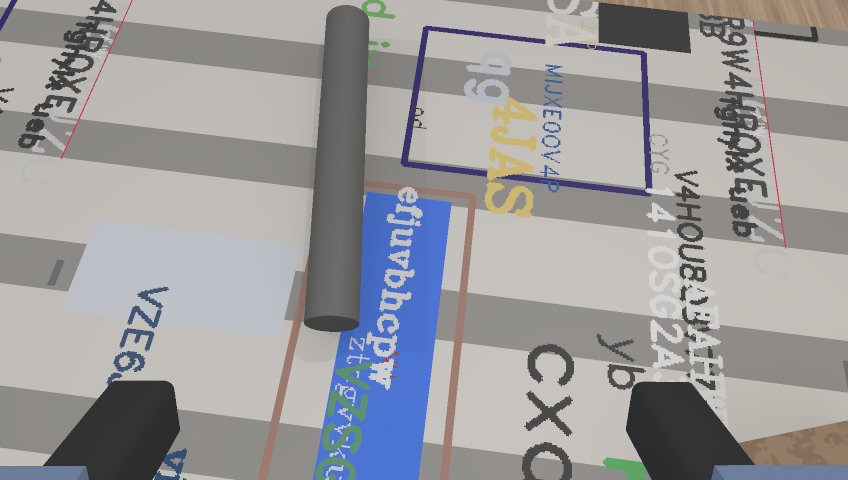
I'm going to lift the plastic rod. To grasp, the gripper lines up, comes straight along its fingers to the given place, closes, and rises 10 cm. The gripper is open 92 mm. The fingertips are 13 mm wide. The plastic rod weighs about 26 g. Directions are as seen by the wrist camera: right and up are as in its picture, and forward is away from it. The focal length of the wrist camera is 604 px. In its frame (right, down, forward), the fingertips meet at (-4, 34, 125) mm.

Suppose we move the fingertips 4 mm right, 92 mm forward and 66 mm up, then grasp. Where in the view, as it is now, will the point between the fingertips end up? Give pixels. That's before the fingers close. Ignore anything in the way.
(423, 150)

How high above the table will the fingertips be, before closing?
7 mm

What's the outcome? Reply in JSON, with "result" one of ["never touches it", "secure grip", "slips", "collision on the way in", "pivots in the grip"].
{"result": "secure grip"}

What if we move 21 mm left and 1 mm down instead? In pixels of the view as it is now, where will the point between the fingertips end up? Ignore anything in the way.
(301, 406)

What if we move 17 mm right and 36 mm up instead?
(485, 231)
